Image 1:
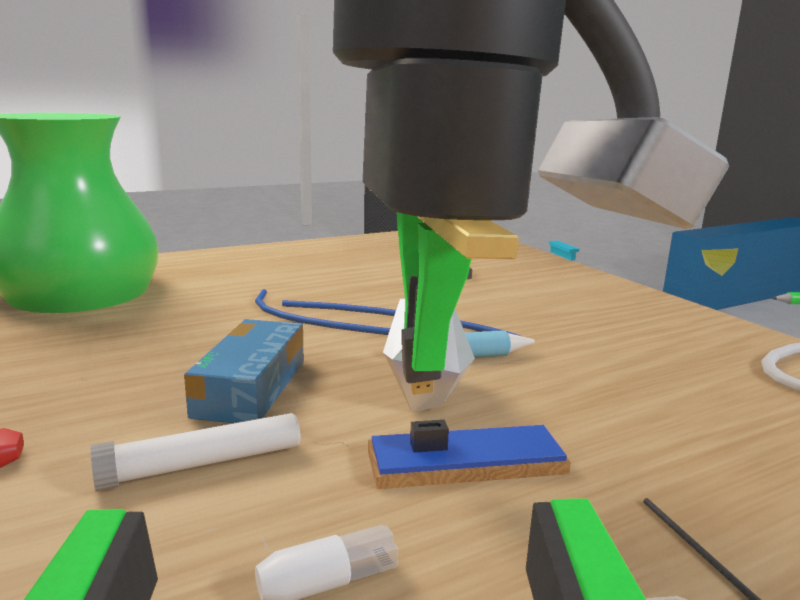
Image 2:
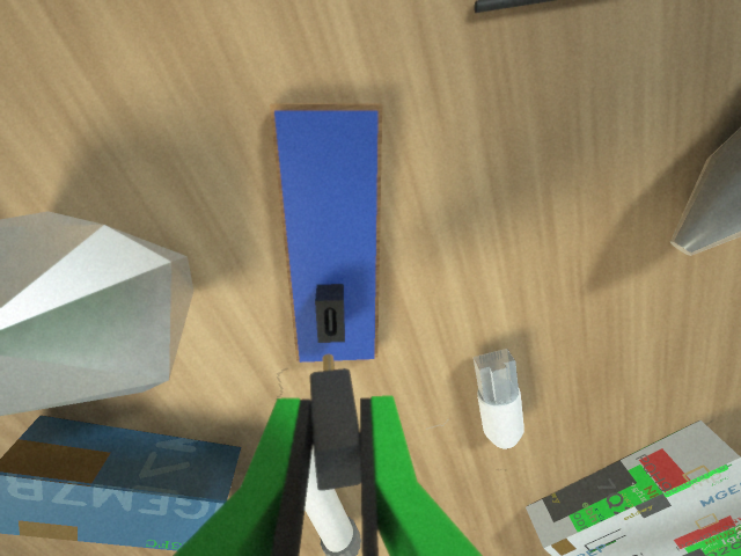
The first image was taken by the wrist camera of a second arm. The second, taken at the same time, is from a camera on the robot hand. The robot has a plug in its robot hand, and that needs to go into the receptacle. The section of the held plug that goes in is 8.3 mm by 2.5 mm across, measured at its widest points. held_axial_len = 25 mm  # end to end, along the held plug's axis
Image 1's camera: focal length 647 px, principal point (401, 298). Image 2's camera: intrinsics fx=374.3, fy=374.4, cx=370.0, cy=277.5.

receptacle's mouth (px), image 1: (429, 425)
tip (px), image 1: (422, 392)
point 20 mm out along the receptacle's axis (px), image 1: (431, 376)
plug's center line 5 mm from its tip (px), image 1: (422, 380)
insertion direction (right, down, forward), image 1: [-0.03, 0.95, 0.32]
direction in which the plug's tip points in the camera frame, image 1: [0.06, 0.91, 0.42]
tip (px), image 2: (328, 366)
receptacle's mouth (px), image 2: (330, 322)
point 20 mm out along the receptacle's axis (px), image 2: (328, 374)
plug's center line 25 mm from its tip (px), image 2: (338, 468)
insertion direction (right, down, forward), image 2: [-0.07, -0.45, 0.89]
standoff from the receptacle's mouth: 14 mm
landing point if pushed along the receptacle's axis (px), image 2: (329, 331)
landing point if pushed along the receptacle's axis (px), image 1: (421, 425)

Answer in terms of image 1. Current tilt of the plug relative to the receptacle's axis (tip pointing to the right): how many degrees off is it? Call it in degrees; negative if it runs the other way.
4

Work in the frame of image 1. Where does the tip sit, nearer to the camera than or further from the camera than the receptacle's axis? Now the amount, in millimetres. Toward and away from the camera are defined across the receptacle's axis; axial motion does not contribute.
0 mm

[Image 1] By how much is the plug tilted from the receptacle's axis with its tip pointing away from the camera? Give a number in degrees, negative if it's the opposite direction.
7

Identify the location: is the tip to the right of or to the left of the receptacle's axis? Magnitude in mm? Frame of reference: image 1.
left, 3 mm

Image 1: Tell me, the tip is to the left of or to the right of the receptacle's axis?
left

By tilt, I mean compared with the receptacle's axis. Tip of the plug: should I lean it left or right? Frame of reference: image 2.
Right.

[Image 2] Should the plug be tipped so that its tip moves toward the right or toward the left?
Its tip should move toward the right.

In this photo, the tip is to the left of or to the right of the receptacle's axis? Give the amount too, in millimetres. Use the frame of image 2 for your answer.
0 mm

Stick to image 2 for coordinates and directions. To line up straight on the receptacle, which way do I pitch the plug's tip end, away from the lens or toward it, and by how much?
Away from the lens, 5°

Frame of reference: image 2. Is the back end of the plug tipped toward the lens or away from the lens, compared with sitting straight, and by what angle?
Away from the lens, 5°
